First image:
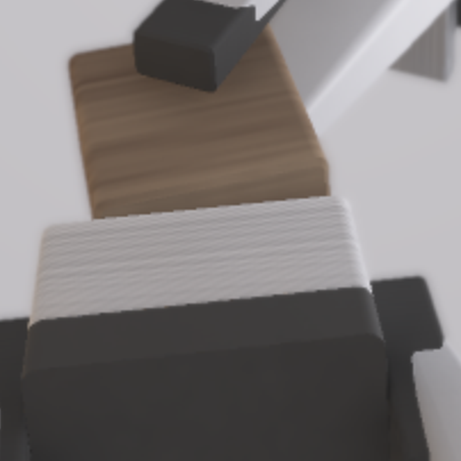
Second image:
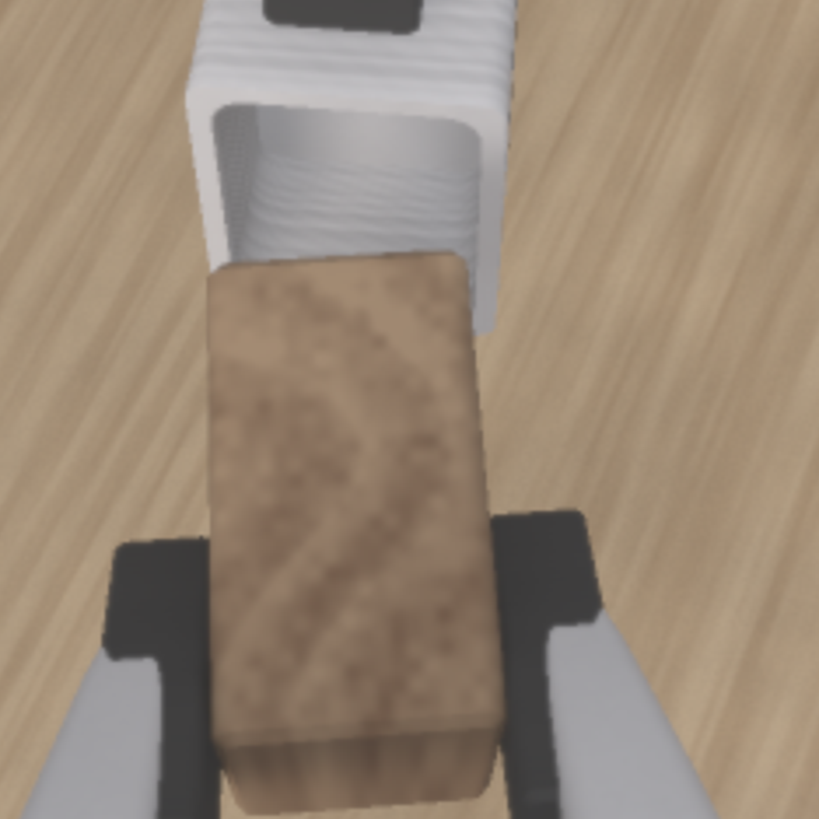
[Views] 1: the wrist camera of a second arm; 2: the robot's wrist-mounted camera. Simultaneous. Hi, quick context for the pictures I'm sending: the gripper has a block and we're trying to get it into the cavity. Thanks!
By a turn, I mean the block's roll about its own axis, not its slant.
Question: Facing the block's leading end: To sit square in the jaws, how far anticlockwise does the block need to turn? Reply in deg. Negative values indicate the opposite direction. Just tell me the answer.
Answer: -1
